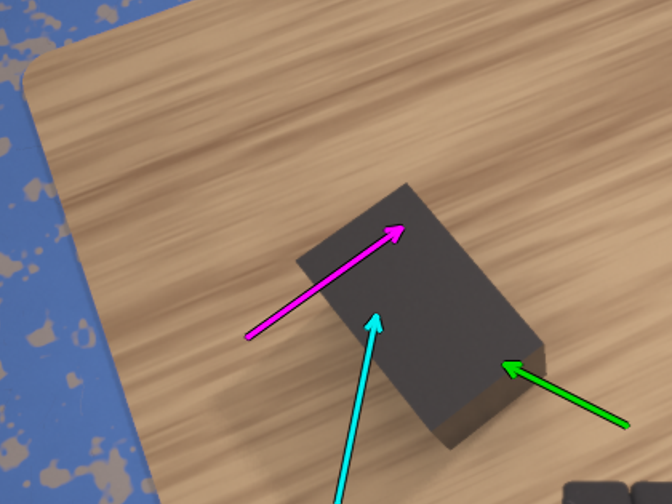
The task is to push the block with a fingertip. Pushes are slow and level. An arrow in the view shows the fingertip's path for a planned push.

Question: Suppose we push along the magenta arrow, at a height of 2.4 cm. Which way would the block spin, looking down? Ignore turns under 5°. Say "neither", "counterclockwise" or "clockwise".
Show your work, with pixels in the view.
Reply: The push goes from (248, 337) to (400, 228).
In the view, it goes mostly right.
The center of mass is at (429, 321). Projected to the push's height, it's at (424, 312).
The push's line passes above the center of mass.
Pushing right, above the center of mass, turns it clockwise.
Answer: clockwise
